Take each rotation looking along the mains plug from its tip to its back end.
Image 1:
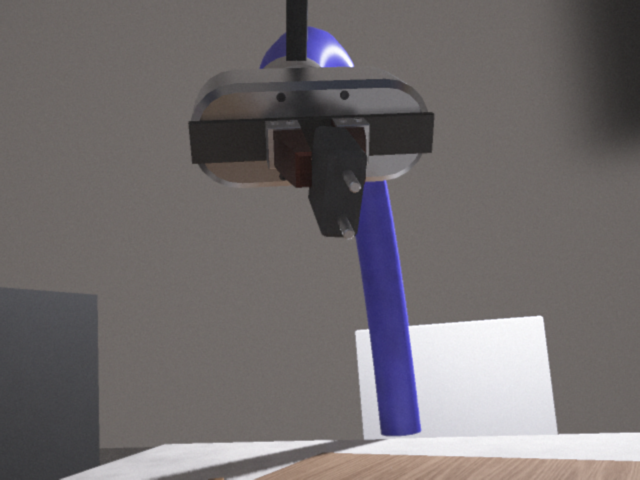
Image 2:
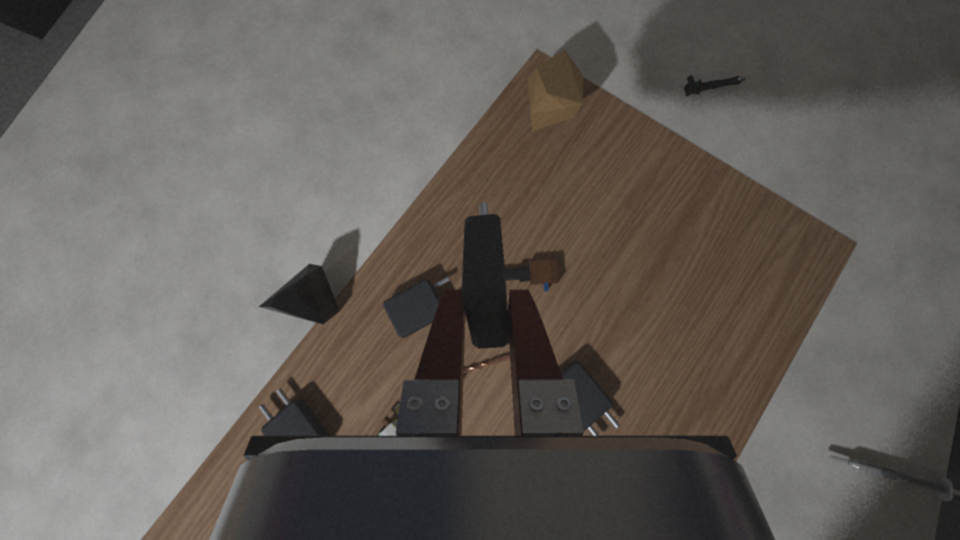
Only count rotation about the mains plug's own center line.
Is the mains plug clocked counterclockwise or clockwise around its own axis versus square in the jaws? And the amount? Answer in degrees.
Clockwise, 6.4°
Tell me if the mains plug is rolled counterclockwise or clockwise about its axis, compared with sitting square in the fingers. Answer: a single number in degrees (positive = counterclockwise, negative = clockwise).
-6.4
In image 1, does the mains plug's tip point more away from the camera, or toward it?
Toward
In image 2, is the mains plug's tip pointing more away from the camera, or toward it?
Away
